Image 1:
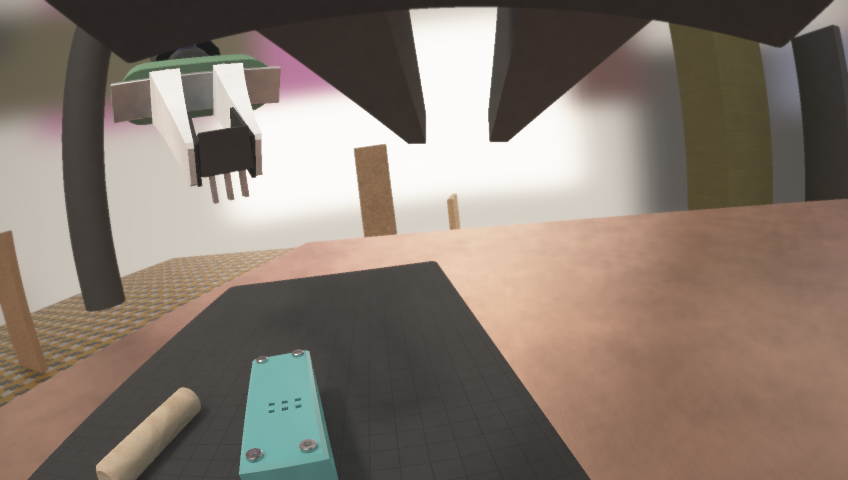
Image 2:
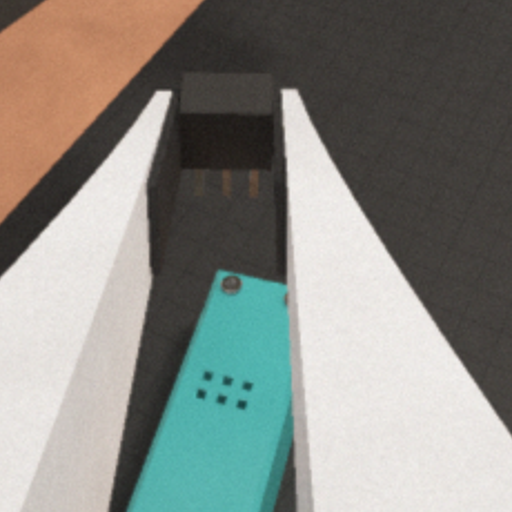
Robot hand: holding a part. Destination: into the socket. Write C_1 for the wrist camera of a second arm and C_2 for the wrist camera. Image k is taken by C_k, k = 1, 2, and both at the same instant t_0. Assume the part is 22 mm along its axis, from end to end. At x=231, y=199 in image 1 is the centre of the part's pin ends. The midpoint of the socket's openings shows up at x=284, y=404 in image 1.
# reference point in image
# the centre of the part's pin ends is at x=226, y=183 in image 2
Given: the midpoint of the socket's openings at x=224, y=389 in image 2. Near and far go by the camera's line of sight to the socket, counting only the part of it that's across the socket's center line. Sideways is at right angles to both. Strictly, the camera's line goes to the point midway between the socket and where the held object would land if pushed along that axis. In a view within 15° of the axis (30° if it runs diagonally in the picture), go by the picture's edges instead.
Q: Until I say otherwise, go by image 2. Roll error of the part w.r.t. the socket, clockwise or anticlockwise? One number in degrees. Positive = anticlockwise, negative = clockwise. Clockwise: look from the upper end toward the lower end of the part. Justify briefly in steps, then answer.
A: Across its lower end, its midline runs from x=195, y=183 to x=257, y=184
Matched to the socket, that would run from x=197, y=177 to x=256, y=190
So it's rolled about 16° anticlockwise
Answer: 16
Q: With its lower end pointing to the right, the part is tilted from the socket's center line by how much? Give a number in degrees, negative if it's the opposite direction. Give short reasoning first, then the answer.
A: Lower end at x=226, y=183
20 mm back along its center line: x=227, y=102
If it were straight, that would be at x=223, y=107
The difference has a component of 4.1 px to the right
At about 5.69 px/mm, that's 4.1 / 5.69 = 0.7 mm
Its upper end leans asin(0.7 / 20) = 2° that way, so its lower end points to the left
Answer: -2
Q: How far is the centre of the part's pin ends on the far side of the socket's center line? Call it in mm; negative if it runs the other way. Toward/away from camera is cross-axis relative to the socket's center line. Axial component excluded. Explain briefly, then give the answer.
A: Image 2: lower end at x=226, y=183, socket at x=224, y=389
Image 1: lower end at x=231, y=199, socket at x=284, y=404
Let g be the gap along the axis, d the offset away from image 2's camera, and s the offset to the right in image 2
s ≈ 2.8 mm
In image 2 it looks 37.1 mm out along the axis: 0.5 g + 0.86 d - 0.01 s = 37.1
In image 1 it looks 65.5 mm out along the axis: 0.87 g - 0.48 d - 0.11 s = 65.5
Solving: g = 75.3 mm, d = -0.6 mm
Answer: -0.6
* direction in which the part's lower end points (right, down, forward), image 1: [0.10, 0.96, 0.25]
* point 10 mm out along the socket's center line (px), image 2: x=222, y=367
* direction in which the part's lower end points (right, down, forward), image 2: [-0.01, 0.78, 0.63]
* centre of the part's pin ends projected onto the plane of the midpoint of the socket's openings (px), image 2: x=236, y=392
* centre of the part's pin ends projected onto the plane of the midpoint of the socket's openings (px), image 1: x=277, y=406
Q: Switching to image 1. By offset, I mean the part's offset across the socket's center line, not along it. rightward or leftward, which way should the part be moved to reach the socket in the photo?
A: rightward
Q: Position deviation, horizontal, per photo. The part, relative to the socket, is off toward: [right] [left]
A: Left
